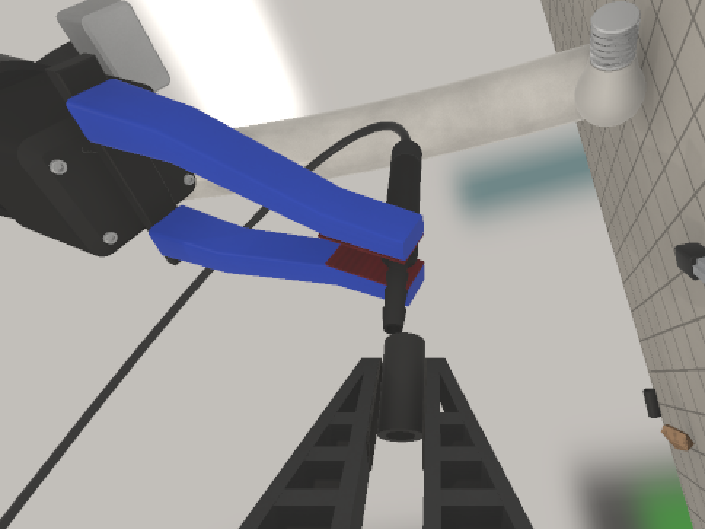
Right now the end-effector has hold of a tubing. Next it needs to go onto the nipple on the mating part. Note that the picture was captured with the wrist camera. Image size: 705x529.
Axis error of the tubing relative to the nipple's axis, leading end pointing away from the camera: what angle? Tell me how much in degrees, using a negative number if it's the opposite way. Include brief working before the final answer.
Leading end at [405, 341]
20 mm back along its center line: [401, 411]
If it were straight, that would be at [401, 407]
The difference has a component of 4.1 px further from the camera
At about 1.71 px/mm, that's 4.1 / 1.71 = 2.4 mm
Its rear end leans asin(2.4 / 20) = 7° that way, so its leading end points nearer to the camera
Answer: -7

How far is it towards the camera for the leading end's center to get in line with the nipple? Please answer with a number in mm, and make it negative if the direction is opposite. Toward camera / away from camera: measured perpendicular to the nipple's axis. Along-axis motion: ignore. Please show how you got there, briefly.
Leading end at [405, 341], nipple at [392, 329]
Gap along the axis ≈ 2.5 mm
Pushed straight on, it lands at [405, 334]
Its miss has a component of 4.4 px further from the camera
Scale that way ≈ 1.96 px/mm
Offset = 4.4 / 1.96 = 2.2 mm
Answer: 2.2

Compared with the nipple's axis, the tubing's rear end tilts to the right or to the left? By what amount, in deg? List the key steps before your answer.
Leading end at [405, 341]
20 mm back along its center line: [401, 411]
If it were straight, that would be at [401, 407]
The difference has a component of 0.8 px to the right
At about 3.85 px/mm, that's 0.8 / 3.85 = 0.2 mm
Its rear end leans asin(0.2 / 20) = 1° that way, so its leading end points to the left
Answer: Right, 1 degree
